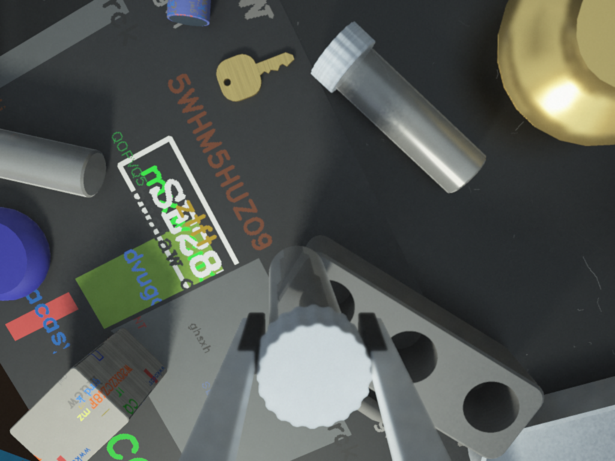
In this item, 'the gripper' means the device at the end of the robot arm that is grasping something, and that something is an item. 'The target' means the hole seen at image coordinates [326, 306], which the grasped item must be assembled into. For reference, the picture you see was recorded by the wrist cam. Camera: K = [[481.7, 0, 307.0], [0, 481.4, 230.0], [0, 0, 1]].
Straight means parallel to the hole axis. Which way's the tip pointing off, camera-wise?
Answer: Toward the camera.
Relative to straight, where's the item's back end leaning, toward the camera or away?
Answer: It's leaning away from the camera.
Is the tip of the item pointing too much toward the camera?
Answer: Yes
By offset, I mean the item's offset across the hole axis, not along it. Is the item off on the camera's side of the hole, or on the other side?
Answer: the camera's side
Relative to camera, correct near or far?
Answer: Far
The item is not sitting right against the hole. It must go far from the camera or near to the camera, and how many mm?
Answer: Far from the camera, by 14 mm.
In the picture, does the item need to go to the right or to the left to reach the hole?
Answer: It needs to go to the right.
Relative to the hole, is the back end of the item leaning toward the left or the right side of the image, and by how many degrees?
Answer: Toward the right side, 9 degrees
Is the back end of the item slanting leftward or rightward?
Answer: It slants rightward.
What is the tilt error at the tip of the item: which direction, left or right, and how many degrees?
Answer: Left, 9°
